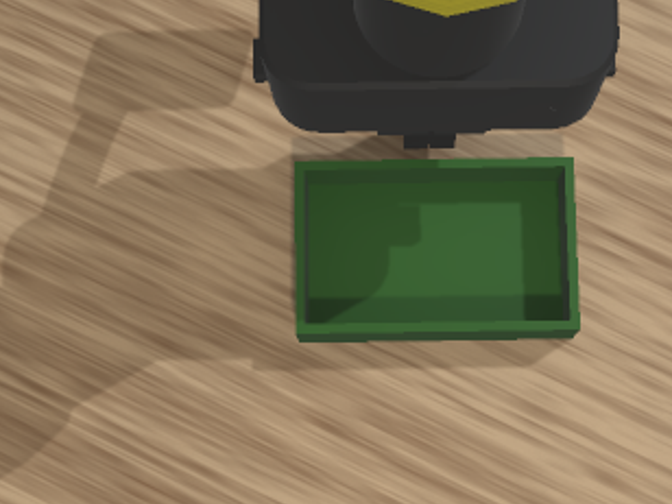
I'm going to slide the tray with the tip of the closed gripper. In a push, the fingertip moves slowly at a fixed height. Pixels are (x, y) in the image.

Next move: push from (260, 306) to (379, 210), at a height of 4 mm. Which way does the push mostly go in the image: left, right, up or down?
right

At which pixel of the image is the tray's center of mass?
(434, 253)

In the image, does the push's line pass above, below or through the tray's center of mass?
Above it

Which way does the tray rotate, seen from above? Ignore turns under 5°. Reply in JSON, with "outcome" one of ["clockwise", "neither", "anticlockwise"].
{"outcome": "clockwise"}
